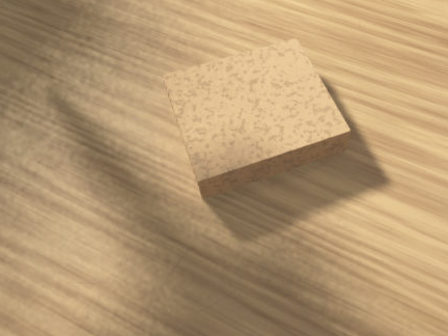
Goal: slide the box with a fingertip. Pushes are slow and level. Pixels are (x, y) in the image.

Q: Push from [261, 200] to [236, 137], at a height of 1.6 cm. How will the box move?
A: It slides, and turns clockwise by about 10° (seen from above).
